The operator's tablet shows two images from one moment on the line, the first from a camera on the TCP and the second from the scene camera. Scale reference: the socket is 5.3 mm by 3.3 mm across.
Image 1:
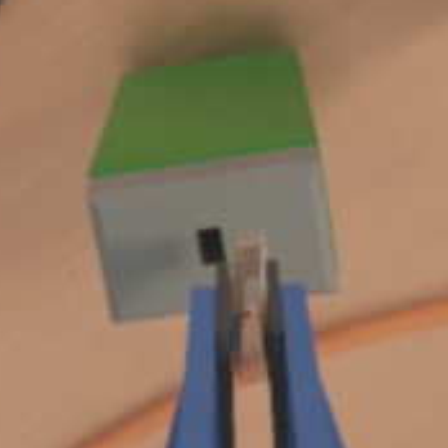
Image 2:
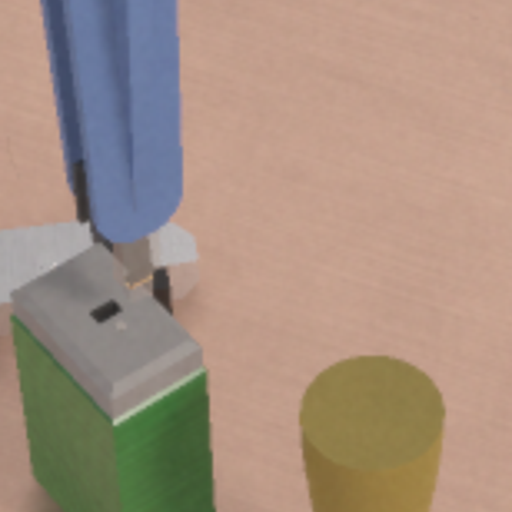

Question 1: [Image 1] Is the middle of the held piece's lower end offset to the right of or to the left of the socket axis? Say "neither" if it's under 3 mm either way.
Right
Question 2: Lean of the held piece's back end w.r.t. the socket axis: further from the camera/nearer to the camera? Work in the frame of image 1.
Nearer
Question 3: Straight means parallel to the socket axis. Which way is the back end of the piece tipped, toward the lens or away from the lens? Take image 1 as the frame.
Toward the lens
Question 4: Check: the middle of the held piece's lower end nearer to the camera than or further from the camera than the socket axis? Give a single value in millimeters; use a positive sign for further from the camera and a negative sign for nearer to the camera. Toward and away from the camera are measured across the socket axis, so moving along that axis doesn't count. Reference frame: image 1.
-4.3
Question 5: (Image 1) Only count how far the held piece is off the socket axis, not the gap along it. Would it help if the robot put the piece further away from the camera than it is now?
Yes
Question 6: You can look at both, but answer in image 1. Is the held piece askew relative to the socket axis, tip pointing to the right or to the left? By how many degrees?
3 deg right
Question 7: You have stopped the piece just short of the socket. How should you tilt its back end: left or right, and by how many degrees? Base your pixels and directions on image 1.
Right, 3°
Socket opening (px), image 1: [211, 246]
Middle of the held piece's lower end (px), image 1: [255, 244]
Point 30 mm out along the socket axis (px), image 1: [206, 364]
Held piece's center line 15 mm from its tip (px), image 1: [251, 294]
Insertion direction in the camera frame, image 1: [0.02, -0.19, 0.98]
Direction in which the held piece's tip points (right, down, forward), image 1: [0.07, -0.14, 0.99]
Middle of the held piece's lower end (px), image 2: [138, 294]
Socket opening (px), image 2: [105, 311]
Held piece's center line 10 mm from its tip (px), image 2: [136, 255]
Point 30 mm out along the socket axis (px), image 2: [95, 203]
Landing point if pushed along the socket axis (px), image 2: [141, 324]
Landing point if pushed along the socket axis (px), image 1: [253, 217]
